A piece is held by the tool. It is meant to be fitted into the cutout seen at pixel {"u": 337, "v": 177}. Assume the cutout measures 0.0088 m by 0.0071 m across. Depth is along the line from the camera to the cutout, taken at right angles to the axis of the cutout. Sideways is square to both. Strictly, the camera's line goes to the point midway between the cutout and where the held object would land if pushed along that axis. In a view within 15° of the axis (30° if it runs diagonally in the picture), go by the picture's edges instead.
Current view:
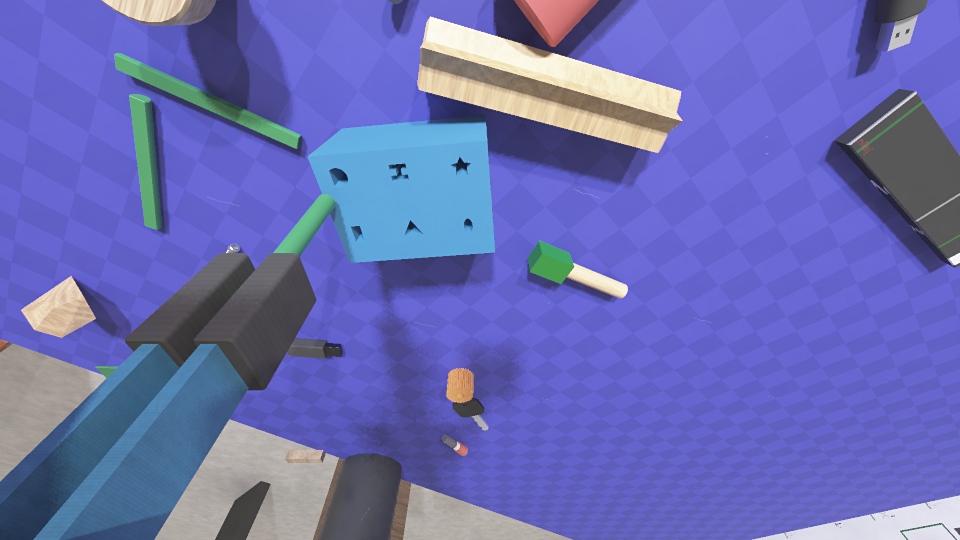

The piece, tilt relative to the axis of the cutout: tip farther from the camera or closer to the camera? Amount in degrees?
Closer, 2 degrees

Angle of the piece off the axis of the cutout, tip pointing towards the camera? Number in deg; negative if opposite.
2

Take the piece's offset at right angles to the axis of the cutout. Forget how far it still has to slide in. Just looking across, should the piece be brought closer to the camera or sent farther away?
closer

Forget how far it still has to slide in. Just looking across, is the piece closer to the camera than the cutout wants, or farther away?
farther away

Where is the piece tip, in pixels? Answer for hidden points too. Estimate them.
(326, 201)

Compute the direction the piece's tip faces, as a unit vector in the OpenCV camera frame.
[0.01, -0.64, 0.77]

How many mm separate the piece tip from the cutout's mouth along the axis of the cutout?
2.8 mm

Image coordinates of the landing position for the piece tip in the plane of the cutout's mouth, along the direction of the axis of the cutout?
(329, 198)
